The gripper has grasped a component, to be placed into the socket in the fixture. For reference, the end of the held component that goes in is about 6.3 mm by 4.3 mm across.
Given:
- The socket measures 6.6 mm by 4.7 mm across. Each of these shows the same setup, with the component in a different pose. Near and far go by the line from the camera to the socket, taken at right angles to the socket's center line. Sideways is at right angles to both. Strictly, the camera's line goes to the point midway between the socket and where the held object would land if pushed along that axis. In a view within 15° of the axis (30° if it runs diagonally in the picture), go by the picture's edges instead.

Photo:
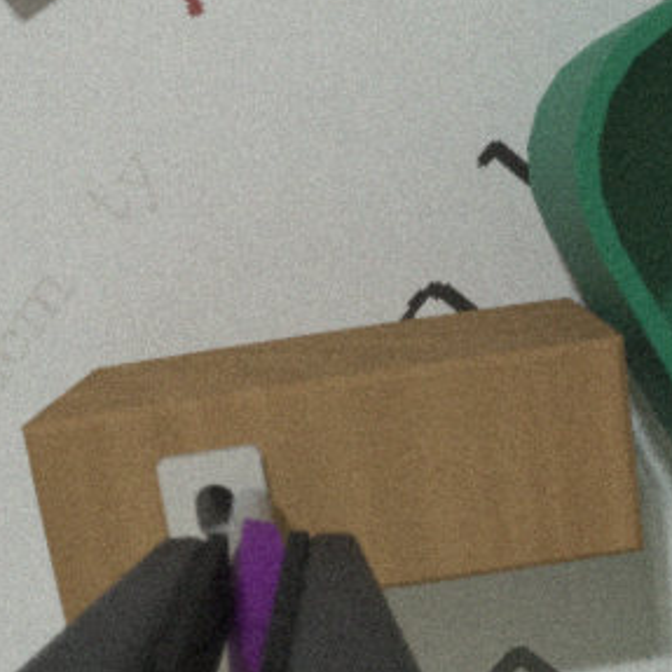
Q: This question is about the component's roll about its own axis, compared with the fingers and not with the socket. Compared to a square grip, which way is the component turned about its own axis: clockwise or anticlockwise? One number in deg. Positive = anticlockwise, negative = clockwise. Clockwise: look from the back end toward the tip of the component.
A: -12
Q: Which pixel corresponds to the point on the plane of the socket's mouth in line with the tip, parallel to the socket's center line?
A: [251, 509]
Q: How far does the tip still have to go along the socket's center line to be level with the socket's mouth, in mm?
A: 1.7 mm

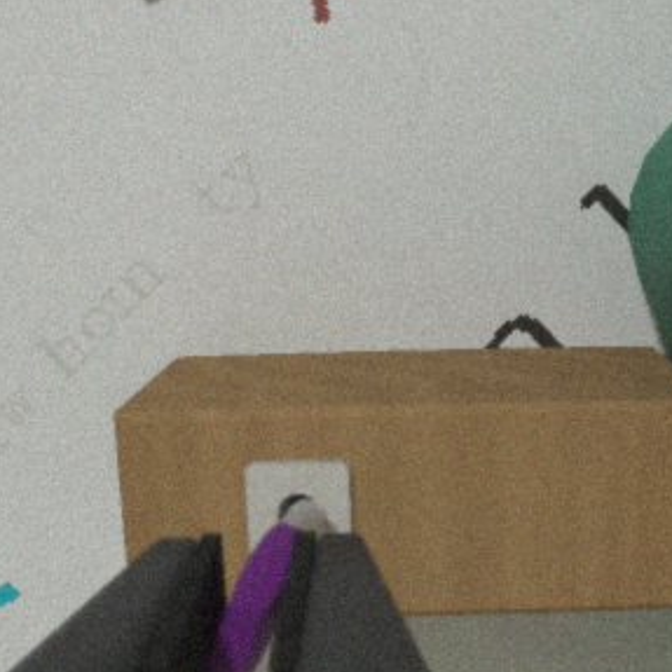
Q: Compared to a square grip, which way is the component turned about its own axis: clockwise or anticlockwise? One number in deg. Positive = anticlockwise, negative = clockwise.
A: -21
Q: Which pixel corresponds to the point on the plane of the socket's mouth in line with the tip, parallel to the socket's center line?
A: [308, 516]
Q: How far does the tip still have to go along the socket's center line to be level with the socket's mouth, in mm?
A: 3.8 mm

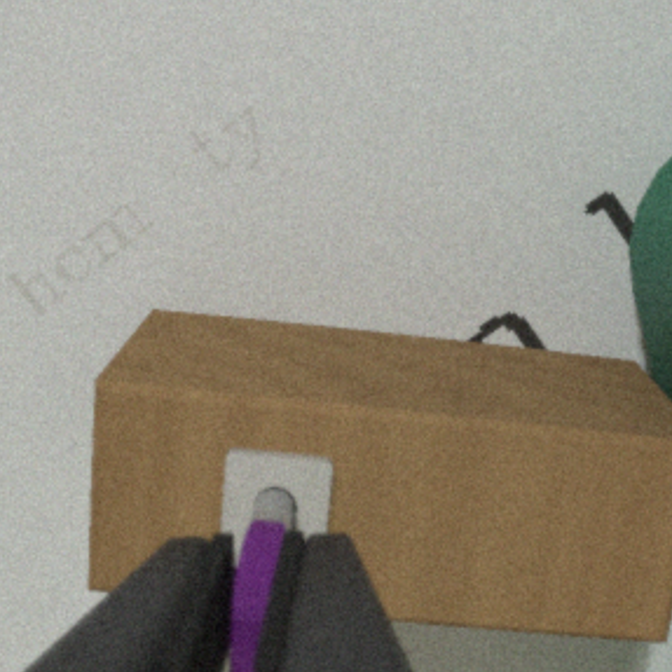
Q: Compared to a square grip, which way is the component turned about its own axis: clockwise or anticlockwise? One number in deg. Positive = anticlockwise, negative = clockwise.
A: -8
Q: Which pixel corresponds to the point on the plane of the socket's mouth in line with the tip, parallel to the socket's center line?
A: [273, 515]
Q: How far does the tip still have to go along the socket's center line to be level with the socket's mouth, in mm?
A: 0.2 mm

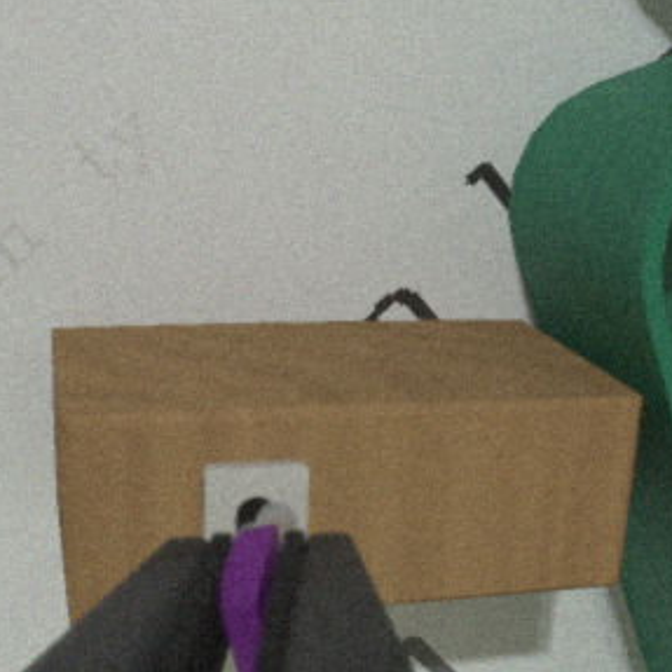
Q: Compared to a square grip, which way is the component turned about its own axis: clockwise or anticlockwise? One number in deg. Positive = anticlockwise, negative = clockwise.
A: 9
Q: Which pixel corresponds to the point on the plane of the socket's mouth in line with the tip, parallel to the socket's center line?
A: [275, 523]
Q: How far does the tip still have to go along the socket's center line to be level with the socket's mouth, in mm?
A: 1.6 mm

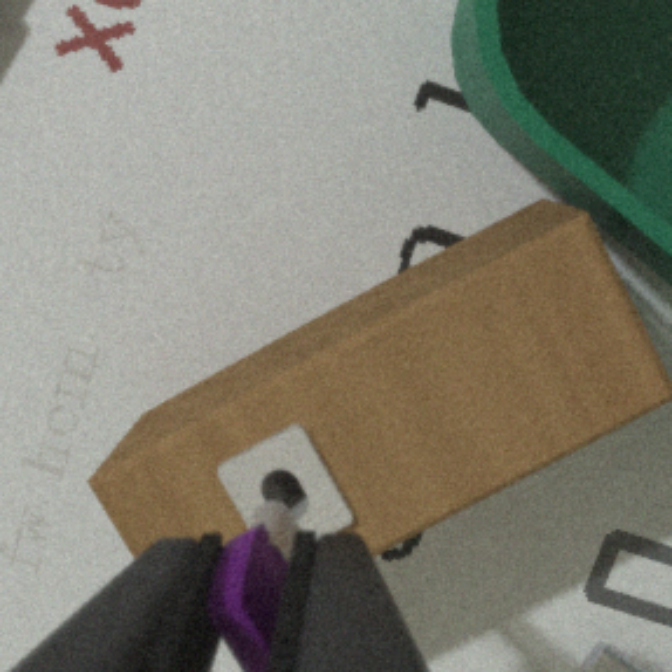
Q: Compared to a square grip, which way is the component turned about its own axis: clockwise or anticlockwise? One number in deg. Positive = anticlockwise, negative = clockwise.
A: 27
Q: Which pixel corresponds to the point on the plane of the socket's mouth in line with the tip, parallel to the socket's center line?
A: [284, 496]
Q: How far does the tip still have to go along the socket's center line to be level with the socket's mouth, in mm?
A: 11.9 mm

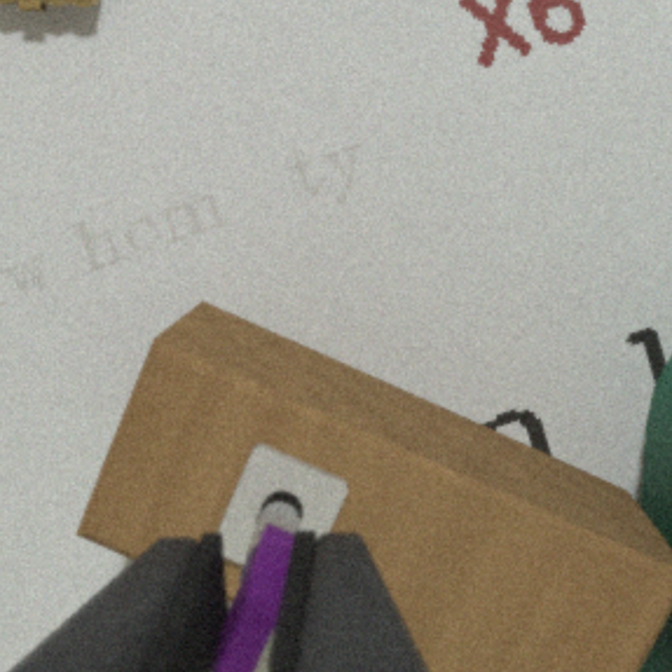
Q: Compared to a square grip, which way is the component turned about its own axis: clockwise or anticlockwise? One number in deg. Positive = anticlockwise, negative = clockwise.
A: -26
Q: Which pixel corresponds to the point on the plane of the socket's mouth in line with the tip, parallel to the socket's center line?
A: [279, 518]
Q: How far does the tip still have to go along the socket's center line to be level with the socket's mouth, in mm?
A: 4.1 mm

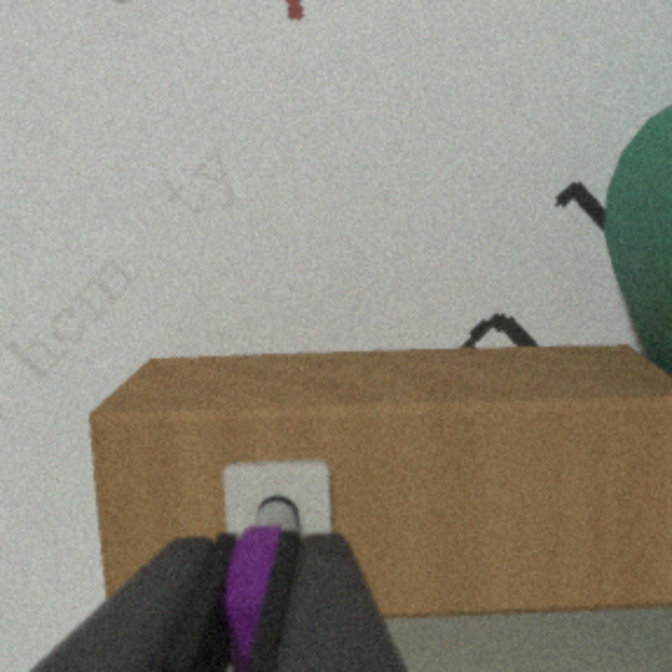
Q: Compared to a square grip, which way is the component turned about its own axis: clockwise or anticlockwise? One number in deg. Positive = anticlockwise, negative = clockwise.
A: 0
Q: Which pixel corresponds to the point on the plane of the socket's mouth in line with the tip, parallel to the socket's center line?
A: [278, 524]
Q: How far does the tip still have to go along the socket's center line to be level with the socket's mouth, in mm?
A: 1.6 mm

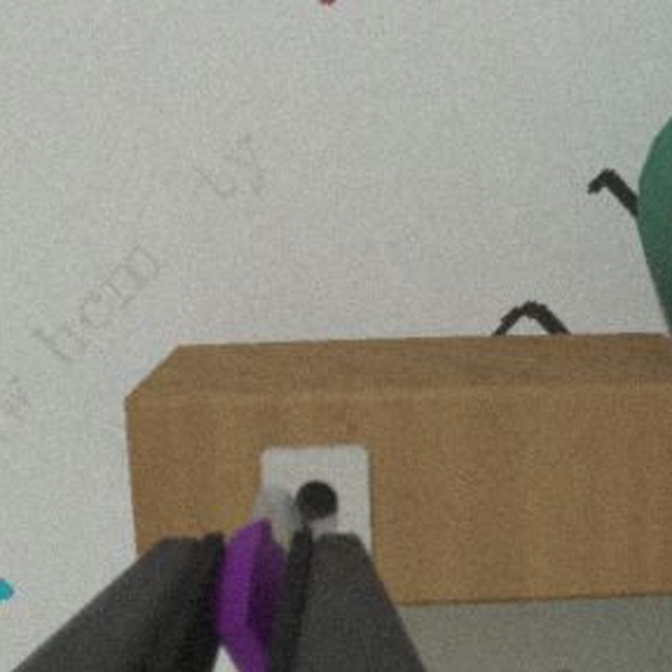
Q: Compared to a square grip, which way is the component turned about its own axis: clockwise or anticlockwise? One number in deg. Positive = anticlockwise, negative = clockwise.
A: 24
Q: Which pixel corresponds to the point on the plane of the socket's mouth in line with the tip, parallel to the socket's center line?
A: [279, 510]
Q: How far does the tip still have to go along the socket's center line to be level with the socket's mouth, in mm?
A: 0.4 mm
